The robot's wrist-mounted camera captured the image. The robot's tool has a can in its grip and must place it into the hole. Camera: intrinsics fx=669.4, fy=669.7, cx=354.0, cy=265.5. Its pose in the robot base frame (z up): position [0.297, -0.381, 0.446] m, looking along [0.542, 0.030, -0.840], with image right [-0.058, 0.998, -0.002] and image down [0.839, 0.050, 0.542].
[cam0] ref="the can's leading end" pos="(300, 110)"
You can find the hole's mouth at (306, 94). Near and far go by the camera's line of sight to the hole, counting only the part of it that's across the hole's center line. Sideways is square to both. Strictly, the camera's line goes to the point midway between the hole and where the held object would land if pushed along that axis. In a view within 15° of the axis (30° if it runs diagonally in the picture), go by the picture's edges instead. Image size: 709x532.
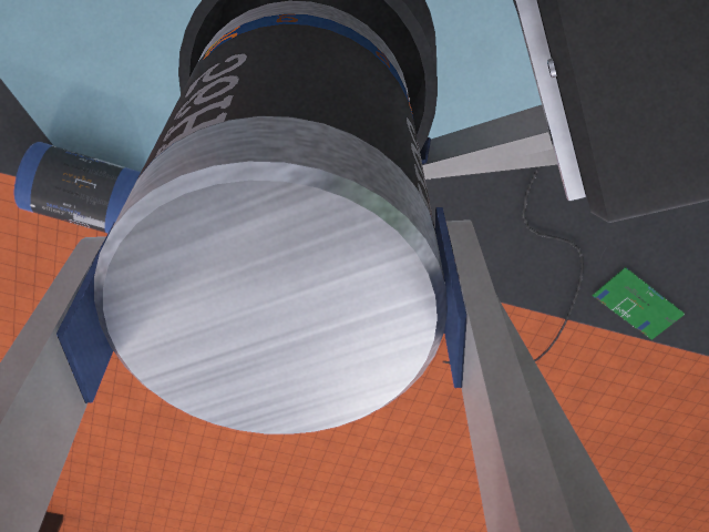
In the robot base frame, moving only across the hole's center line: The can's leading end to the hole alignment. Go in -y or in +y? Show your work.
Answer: Move right ≈ -0.1 mm, along [0.33, 0.94, 0.06]
Move away from the camera ≈ -4.0 mm, along [0.94, -0.33, -0.08]
y: -0.1 × 0.94 + -4.0 × -0.33 = 1.2 mm
Answer: +y
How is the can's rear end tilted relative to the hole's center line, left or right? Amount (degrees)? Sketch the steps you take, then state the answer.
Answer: Leading end at (300, 110)
50 mm back along its center line: (288, 203)
If it were straight, that would be at (265, 202)
The difference has a component of 22.0 px right
At about 4.64 px/mm, that's 22.0 / 4.64 = 4.7 mm
Its rear end leans asin(4.7 / 50) = 5° that way, so its leading end points left
Answer: right, 5 deg
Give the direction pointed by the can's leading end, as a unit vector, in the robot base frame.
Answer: [-0.06, -0.02, -1.00]
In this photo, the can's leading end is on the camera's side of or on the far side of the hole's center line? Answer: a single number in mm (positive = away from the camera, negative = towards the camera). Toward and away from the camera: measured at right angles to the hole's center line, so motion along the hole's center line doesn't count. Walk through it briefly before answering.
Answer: Leading end at (300, 110), hole at (306, 94)
Gap along the axis ≈ 2.9 mm
Pushed straight in, it lands at (302, 106)
Its miss has a component of 13.3 px away from the camera
Scale that way ≈ 3.34 px/mm
Offset = 13.3 / 3.34 = 4.0 mm
Answer: 4.0
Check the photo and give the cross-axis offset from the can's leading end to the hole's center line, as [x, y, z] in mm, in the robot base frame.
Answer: [-3.8, 1.2, 0.3]
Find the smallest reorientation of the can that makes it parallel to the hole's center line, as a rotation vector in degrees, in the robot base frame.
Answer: [6, 0, 0]
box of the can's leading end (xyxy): [200, 6, 401, 197]
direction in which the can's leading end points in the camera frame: [-0.01, -0.59, 0.81]
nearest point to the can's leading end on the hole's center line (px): (305, 98)
